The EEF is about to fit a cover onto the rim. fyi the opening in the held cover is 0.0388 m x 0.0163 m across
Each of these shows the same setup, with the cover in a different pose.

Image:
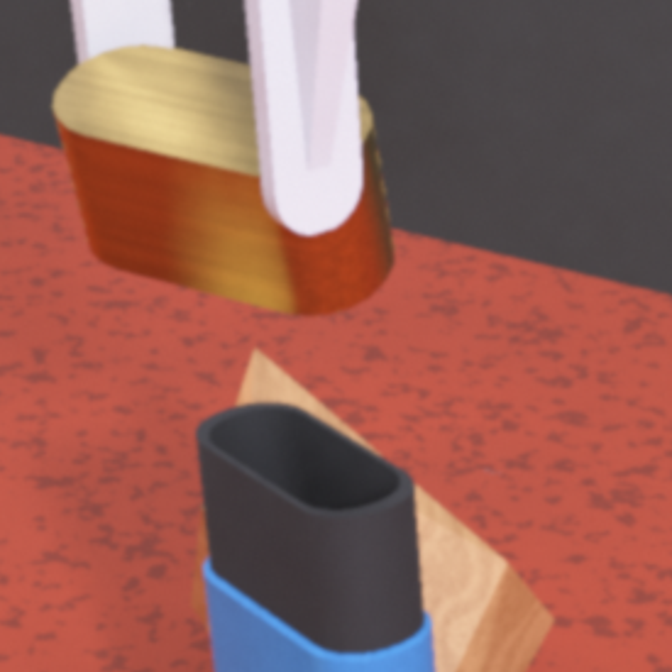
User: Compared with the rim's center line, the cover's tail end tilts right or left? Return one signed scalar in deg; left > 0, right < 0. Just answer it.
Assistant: 5
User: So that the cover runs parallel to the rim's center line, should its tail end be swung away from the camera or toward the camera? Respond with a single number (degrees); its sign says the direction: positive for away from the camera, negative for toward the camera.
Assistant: 17

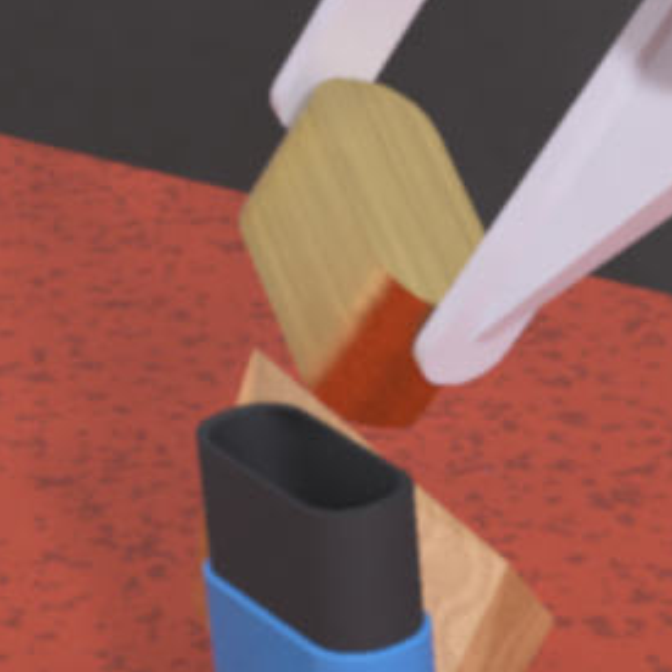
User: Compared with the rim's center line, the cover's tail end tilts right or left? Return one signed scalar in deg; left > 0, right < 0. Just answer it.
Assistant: -30
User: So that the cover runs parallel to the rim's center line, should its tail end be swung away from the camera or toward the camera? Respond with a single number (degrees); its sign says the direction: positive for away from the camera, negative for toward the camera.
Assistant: 18

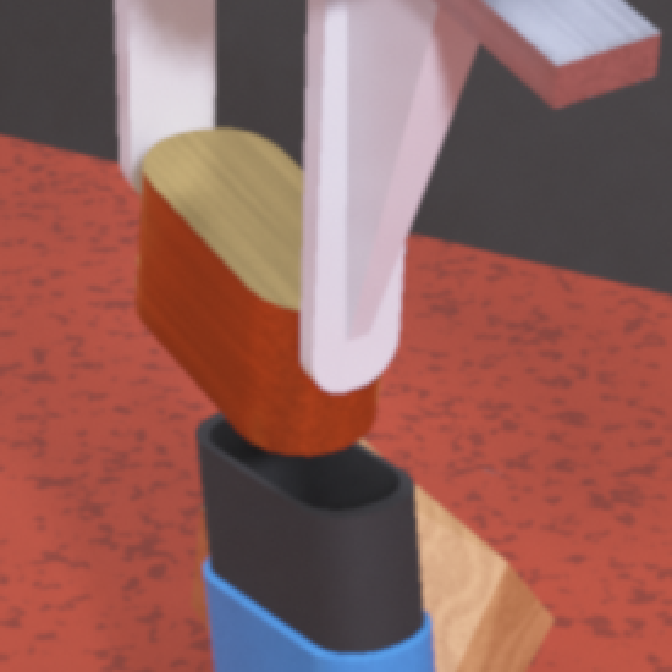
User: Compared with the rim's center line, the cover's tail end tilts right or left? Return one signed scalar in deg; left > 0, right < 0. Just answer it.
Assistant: -8
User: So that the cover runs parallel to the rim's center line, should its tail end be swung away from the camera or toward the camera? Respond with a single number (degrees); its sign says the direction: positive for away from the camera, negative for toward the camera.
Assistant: 12

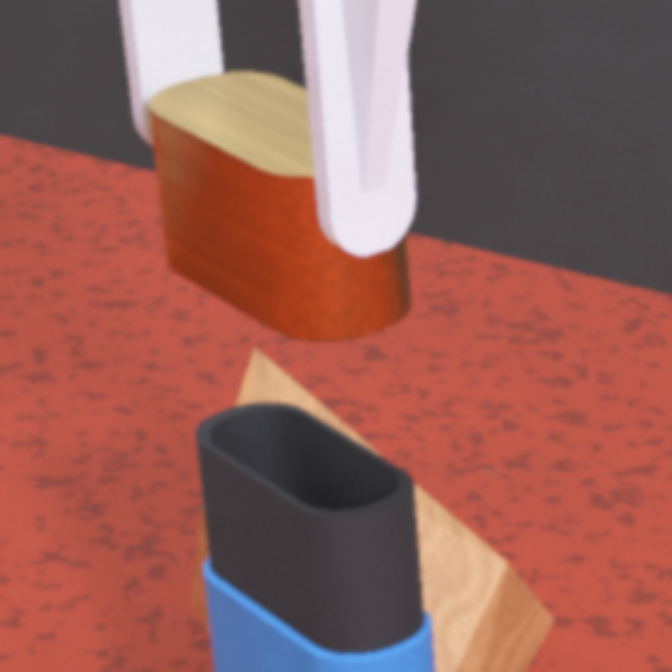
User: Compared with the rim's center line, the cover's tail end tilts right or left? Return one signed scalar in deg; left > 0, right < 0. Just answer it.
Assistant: 0
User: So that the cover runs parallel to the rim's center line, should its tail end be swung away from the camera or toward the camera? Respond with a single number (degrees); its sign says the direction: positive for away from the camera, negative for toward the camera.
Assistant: 0

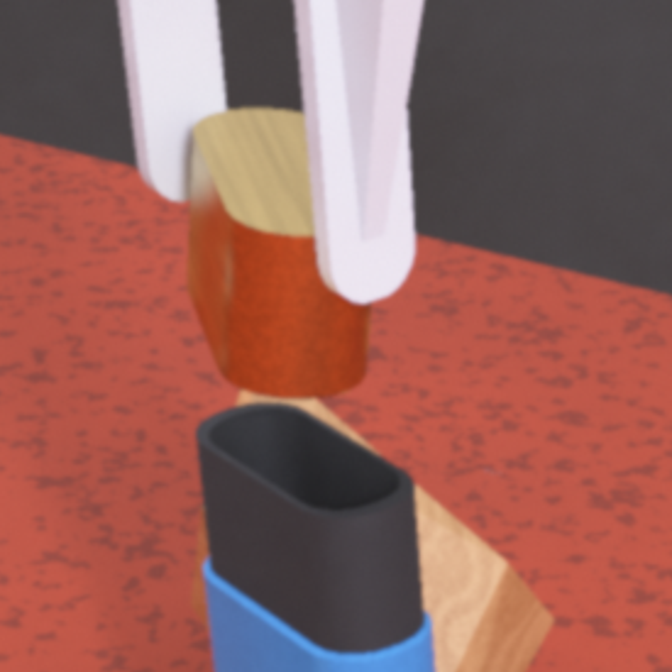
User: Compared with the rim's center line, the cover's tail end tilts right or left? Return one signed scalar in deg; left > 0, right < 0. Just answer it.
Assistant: -8

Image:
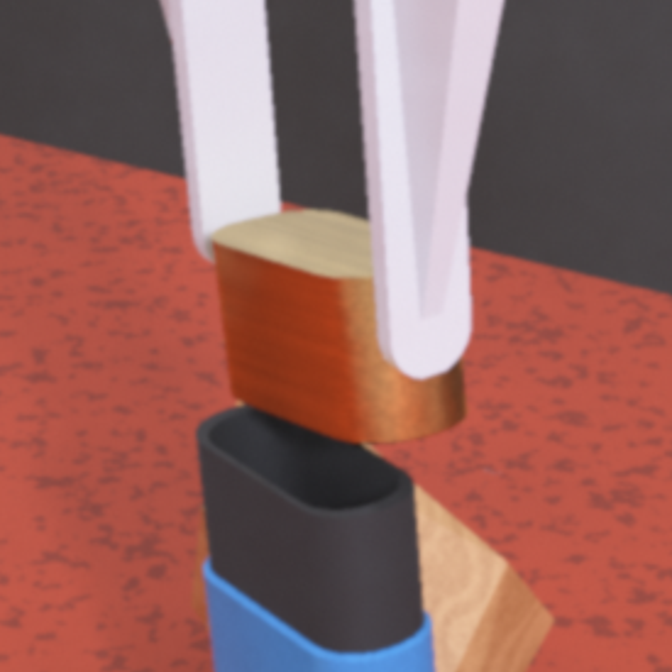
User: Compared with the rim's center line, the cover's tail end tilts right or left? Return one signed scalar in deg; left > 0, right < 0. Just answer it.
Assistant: 1
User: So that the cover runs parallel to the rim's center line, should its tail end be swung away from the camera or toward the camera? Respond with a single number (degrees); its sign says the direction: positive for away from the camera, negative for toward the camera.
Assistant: -9

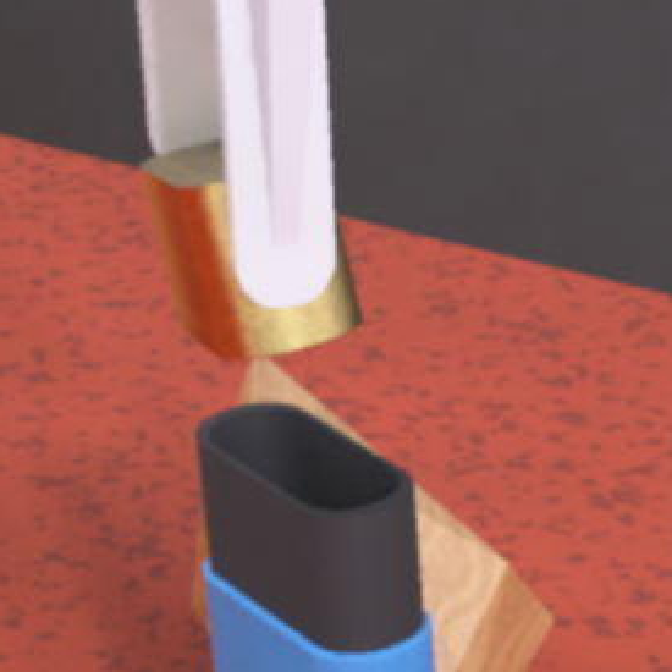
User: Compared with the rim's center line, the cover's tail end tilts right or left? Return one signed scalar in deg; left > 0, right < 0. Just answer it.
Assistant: 8
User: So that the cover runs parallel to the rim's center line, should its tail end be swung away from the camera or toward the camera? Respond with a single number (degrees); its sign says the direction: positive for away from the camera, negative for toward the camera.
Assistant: -13

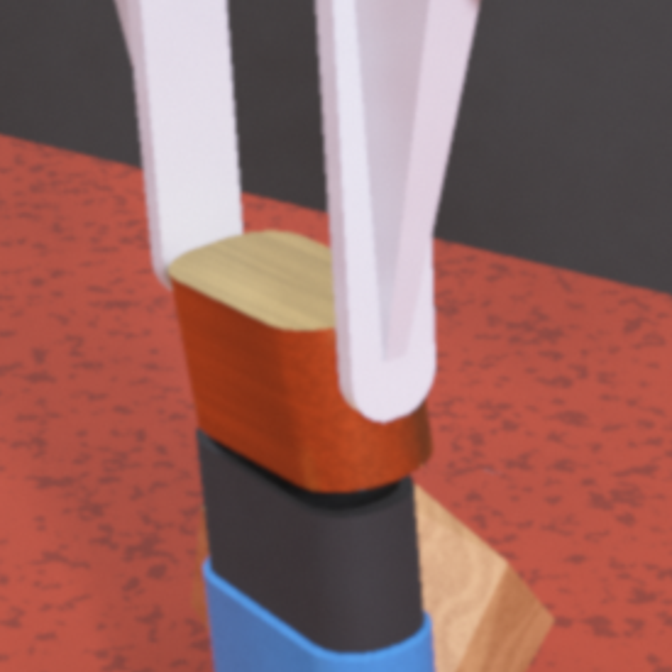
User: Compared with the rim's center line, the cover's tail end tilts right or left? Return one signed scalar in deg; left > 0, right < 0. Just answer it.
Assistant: 4
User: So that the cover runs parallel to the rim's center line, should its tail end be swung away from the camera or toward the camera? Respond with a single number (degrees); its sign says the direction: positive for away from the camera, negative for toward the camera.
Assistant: -3
